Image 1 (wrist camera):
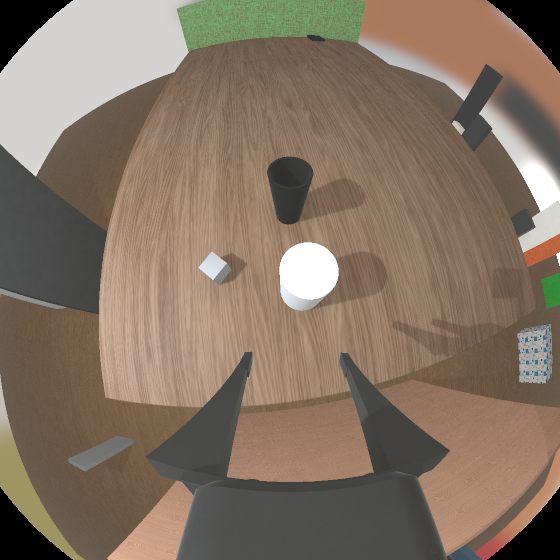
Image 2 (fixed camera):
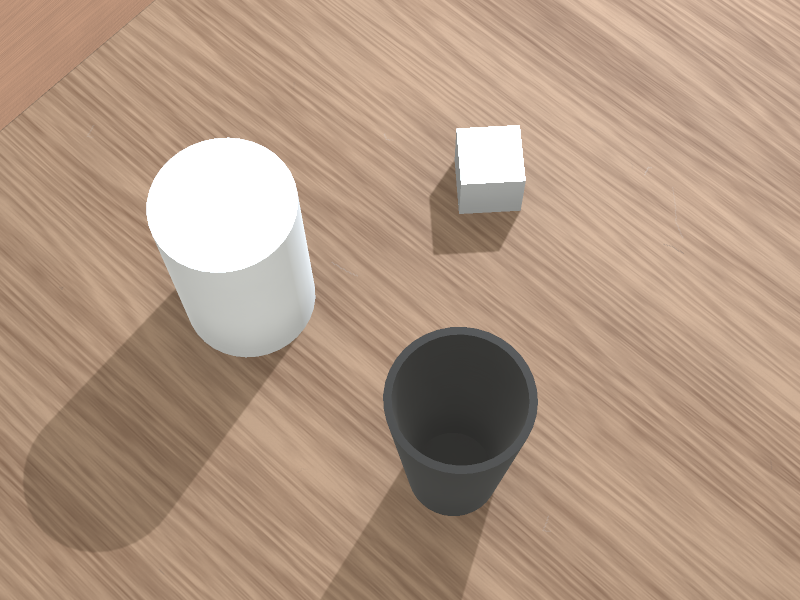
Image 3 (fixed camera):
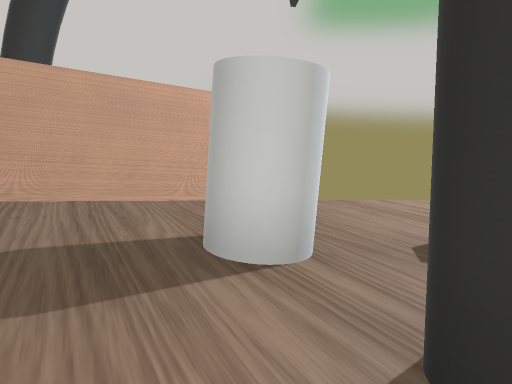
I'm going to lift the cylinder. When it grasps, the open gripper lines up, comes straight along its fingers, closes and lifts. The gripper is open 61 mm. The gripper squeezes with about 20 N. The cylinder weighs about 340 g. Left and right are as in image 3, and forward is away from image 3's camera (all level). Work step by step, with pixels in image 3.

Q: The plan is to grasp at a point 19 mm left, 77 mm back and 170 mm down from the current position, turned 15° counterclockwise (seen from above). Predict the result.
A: Open fingertips: [165, 215] and [249, 211]
Their height above the table: 16 mm
Way in: a finger hits the cylinder at [248, 191].
Answer: A finger hits the cylinder on the way in.
